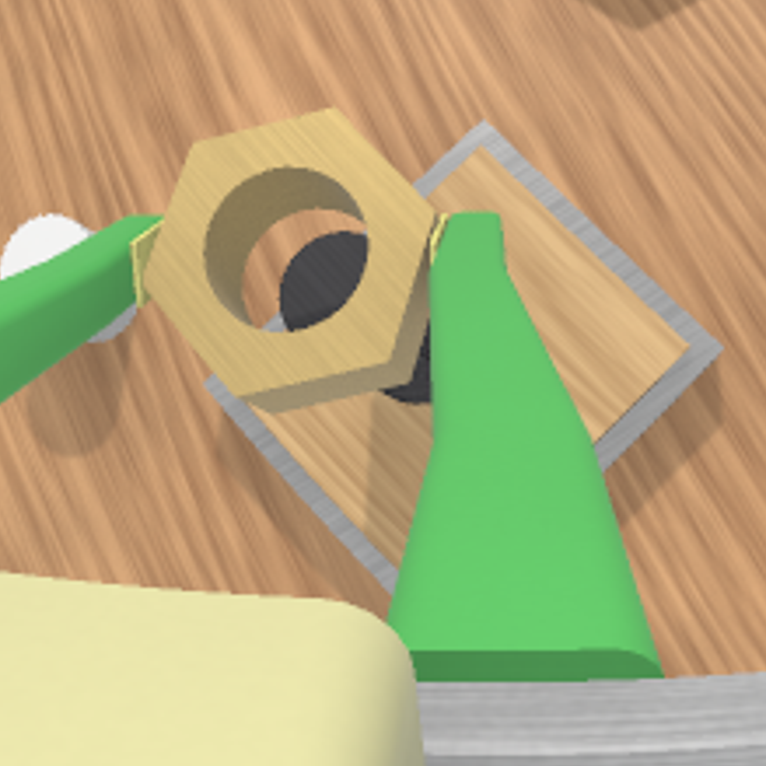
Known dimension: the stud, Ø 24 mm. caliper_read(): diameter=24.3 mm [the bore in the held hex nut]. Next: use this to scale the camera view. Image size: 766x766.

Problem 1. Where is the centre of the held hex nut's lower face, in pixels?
(315, 281)
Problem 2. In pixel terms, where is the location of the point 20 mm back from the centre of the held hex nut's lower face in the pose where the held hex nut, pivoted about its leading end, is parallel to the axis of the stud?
(280, 253)
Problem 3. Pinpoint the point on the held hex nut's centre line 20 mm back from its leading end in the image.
(285, 248)
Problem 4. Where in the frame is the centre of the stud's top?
(341, 294)
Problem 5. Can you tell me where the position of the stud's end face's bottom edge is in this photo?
(338, 356)
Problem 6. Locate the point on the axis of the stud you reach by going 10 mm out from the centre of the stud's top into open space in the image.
(327, 283)
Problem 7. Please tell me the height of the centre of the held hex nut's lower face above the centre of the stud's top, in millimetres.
17.6 mm
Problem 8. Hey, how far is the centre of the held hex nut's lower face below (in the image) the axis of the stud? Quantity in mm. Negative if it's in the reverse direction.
1.3
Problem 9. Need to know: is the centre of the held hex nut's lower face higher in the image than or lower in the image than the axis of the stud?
lower
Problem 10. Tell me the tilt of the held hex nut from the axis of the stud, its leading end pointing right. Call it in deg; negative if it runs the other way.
-2
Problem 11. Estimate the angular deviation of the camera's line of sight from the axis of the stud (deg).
17°
